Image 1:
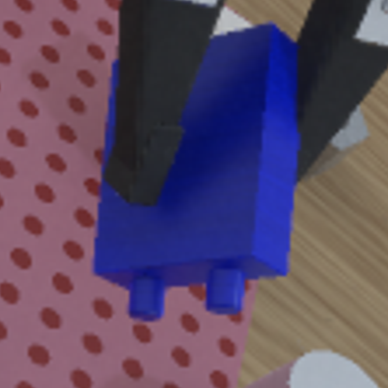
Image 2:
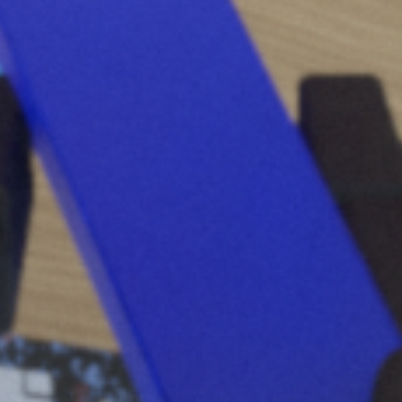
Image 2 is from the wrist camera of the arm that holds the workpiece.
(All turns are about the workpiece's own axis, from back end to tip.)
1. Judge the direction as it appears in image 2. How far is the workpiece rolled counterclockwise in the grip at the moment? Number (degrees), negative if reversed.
+26

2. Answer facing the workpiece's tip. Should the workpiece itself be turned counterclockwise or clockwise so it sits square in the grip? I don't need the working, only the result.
Counterclockwise

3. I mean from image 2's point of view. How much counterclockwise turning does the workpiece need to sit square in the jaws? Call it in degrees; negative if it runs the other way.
-26
